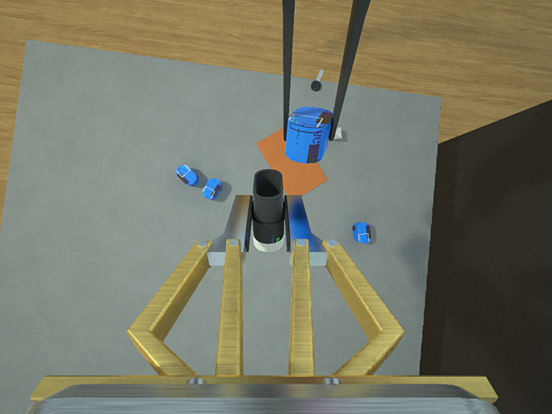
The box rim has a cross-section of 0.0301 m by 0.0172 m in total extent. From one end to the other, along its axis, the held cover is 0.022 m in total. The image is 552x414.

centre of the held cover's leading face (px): (306, 150)
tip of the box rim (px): (268, 182)
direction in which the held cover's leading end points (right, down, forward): [-0.04, 0.78, 0.62]
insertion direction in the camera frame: [0.00, 0.76, 0.65]
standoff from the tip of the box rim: 8 mm
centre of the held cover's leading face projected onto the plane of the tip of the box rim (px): (305, 161)
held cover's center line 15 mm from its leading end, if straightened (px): (308, 127)
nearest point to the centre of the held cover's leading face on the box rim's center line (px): (268, 171)

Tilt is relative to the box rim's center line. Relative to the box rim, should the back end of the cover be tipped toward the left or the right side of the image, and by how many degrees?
Toward the left side, 2 degrees

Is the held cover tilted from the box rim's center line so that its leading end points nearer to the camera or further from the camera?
nearer

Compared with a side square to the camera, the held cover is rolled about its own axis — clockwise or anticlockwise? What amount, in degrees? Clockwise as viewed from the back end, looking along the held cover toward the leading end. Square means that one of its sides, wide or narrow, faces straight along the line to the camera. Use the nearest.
11° clockwise

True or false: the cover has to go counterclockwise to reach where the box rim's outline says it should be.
True.

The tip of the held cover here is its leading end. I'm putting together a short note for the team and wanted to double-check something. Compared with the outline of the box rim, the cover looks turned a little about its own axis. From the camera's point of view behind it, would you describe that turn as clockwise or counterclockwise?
Clockwise

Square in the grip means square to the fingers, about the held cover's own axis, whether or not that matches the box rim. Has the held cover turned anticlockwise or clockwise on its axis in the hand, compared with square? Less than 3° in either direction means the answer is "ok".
clockwise

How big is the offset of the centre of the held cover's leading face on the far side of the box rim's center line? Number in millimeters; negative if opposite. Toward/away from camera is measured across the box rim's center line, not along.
26

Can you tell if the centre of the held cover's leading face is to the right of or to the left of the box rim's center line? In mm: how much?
22 mm right

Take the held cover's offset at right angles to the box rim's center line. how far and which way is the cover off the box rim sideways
22 mm right
